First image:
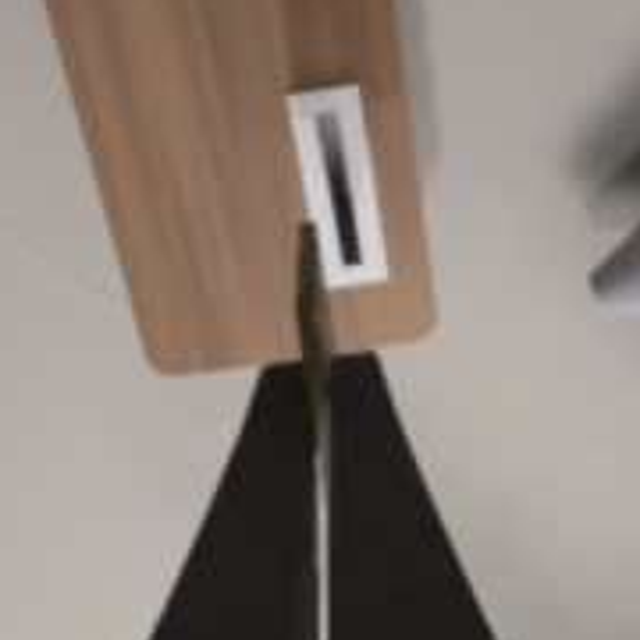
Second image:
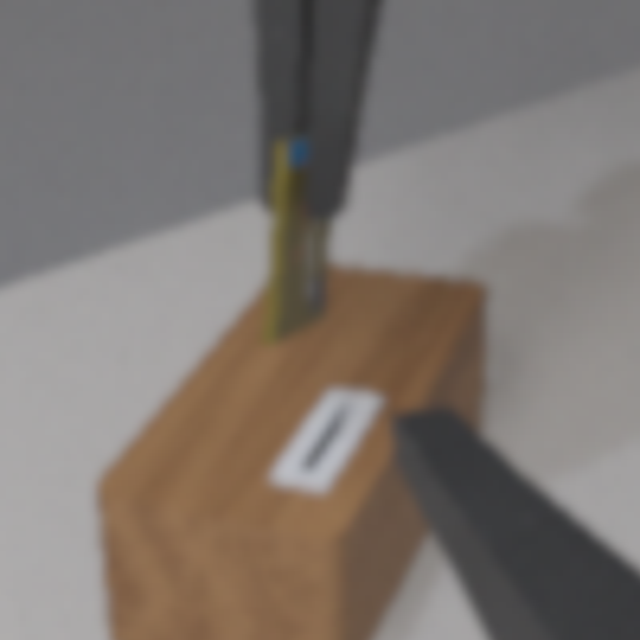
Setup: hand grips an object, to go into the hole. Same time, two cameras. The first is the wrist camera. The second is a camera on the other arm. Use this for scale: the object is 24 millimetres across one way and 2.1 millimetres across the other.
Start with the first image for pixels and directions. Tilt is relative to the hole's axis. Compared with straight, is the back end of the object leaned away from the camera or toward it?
Toward the camera
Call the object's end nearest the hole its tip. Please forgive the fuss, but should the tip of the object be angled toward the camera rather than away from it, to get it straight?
Yes
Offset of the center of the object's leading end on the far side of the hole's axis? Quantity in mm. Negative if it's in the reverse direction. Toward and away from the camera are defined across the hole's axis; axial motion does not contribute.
+4.7
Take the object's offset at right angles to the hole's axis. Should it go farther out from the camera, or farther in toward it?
Farther in toward the camera, 4.7 mm.
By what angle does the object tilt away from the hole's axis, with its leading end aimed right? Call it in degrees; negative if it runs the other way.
+1
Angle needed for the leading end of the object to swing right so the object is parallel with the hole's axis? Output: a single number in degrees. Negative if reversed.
-1
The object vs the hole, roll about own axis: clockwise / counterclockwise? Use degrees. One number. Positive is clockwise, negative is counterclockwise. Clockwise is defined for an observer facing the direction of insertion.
+1
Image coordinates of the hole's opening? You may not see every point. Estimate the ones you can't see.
[340, 191]
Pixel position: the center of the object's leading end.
[321, 312]
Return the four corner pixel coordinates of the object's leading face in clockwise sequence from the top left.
[299, 222], [316, 220], [343, 398], [327, 400]
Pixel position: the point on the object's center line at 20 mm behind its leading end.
[322, 375]
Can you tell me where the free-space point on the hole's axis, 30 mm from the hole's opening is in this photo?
[353, 321]
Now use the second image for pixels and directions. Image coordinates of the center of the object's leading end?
[294, 331]
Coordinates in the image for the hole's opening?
[329, 434]
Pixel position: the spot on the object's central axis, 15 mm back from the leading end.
[301, 241]
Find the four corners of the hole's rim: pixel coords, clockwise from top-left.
[343, 400], [359, 402], [313, 472], [296, 469]
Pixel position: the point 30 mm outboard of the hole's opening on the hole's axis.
[326, 275]
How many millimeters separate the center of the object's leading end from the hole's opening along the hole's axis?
21.2 mm
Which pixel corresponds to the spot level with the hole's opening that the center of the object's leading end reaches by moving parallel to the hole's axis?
[297, 443]
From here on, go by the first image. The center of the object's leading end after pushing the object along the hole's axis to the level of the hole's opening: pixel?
[315, 222]
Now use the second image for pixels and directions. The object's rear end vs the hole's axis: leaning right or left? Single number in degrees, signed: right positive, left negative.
+5
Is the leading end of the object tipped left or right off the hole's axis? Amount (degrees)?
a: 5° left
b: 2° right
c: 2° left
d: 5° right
a
